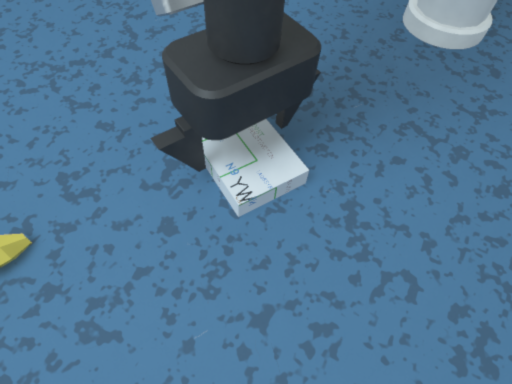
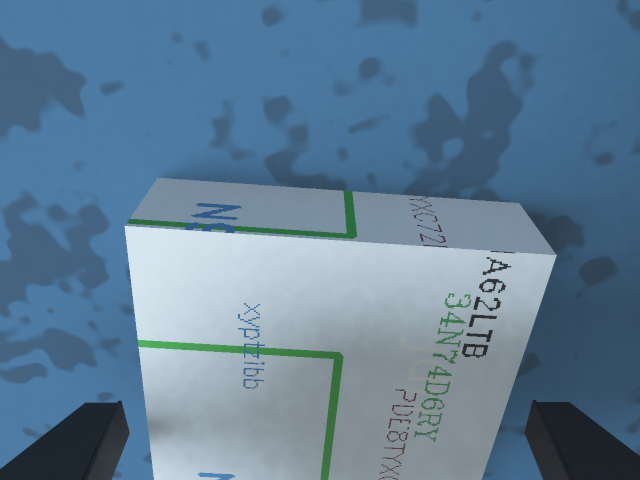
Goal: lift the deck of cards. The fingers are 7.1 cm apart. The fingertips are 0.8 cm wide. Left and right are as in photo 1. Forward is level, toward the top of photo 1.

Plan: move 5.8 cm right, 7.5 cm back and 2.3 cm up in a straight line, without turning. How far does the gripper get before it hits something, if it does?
All the way
